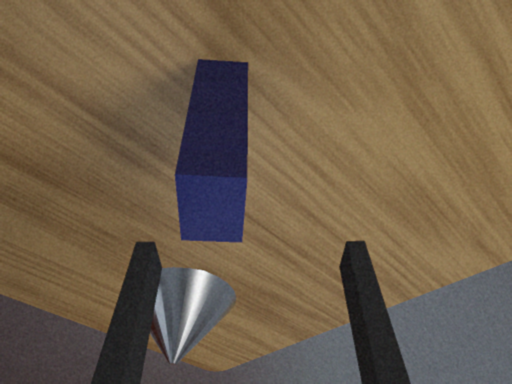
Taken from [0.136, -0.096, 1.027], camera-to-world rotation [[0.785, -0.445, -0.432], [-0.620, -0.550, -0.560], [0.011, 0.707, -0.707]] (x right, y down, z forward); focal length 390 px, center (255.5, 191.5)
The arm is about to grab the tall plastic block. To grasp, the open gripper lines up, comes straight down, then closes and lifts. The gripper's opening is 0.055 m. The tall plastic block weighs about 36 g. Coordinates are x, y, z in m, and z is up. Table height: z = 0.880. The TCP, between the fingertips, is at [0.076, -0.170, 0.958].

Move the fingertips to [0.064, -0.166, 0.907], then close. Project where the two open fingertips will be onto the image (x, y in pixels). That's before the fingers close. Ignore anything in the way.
[151, 157] and [289, 157]

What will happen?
It's held firmly, and lifts cleanly.

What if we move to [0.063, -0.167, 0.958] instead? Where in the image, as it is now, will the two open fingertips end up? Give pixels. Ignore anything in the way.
[122, 267] and [301, 266]

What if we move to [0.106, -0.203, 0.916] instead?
[293, 175] and [434, 175]
